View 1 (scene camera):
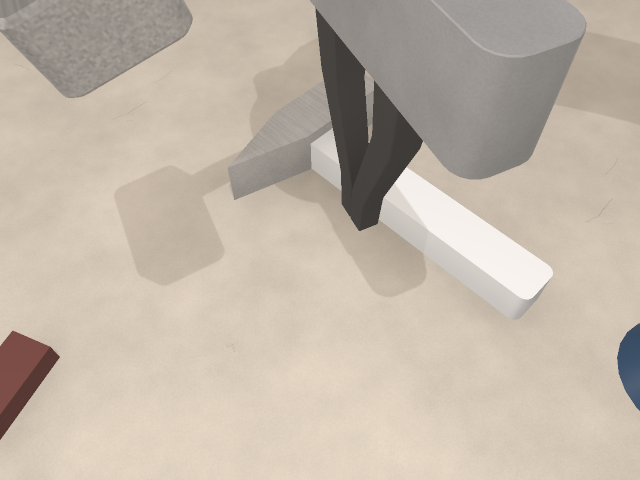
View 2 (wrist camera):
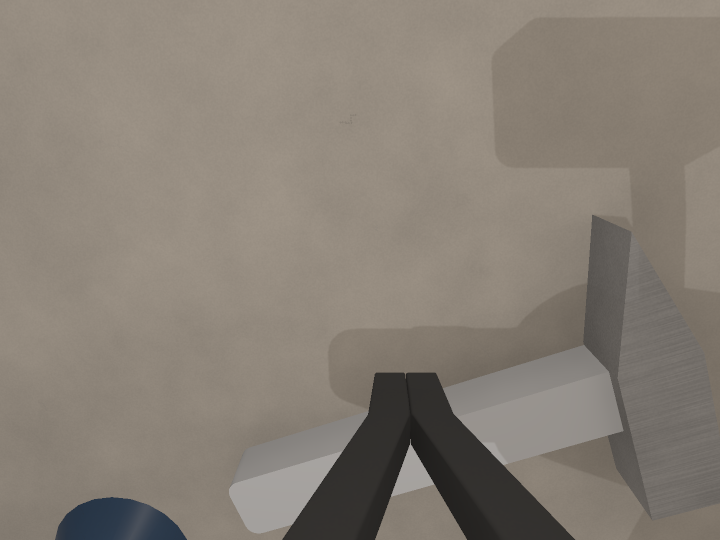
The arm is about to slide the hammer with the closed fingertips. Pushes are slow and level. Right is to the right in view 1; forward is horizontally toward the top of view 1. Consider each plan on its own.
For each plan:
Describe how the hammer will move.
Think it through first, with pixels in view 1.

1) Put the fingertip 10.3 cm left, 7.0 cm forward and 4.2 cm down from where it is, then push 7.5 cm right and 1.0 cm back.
Center of mass: [322, 132]
Path: [193, 167] to [309, 178]
Looking along the push, its line passes 3.1 cm right of the center of mass.
Pushing on the right turns it counterclockwise.
Answer: It slides, and turns counterclockwise by about 40° (seen from above).

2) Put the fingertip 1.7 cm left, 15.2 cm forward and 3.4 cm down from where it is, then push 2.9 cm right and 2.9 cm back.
Center of mass: [322, 132]
Path: [325, 74] to [367, 101]
Looking along the push, its line passes 4.5 cm left of the center of mass.
Pushing on the left turns it clockwise.
Answer: It slides, and turns clockwise by about 30° (seen from above).

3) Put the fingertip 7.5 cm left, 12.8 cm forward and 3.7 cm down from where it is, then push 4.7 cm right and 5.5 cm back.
Center of mass: [322, 132]
Path: [242, 99] to [308, 158]
Looking along the push, its line passes 1.8 cm right of the center of mass.
Pushing on the right turns it counterclockwise.
Answer: It slides, and turns counterclockwise by about 40° (seen from above).
